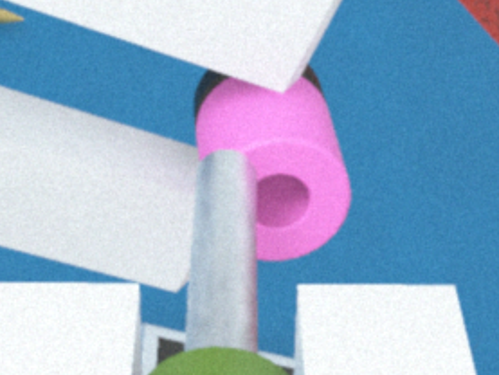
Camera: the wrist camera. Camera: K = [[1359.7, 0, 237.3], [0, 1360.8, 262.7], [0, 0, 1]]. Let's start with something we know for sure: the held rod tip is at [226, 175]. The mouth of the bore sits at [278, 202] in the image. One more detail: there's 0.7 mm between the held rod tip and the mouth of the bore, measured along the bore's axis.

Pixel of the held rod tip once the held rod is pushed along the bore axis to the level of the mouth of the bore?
[226, 172]
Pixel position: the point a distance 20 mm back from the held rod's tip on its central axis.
[222, 288]
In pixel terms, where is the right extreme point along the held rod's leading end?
[256, 171]
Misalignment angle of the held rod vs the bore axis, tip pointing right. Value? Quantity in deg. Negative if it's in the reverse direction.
5.5
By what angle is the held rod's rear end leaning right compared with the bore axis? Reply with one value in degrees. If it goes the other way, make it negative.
-5.5
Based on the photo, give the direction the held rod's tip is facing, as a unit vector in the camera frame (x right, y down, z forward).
[0.01, -0.58, 0.81]
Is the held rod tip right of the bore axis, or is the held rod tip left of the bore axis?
left
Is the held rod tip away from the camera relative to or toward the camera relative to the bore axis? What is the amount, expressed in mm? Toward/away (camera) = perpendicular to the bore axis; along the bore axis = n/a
5 mm toward
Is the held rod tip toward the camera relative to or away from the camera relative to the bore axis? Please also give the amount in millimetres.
5 mm toward
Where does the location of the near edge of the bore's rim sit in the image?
[273, 176]
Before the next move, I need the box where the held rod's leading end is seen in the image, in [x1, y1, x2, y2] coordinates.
[196, 149, 256, 200]
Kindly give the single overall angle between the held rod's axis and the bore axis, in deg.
5.6
